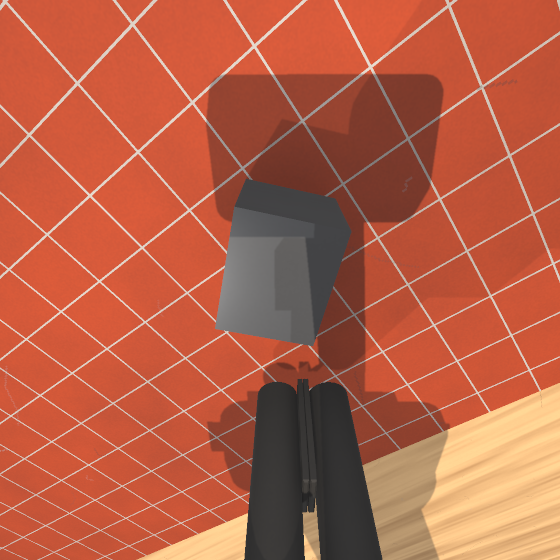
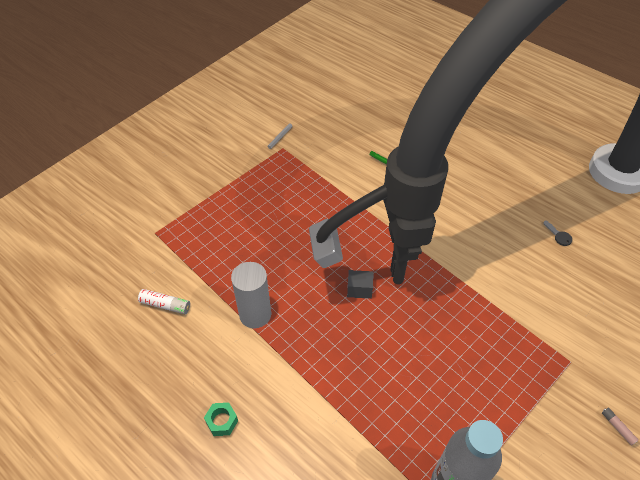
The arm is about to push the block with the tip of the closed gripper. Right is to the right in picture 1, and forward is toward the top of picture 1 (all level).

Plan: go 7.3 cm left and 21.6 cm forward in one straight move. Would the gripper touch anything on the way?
Yes.
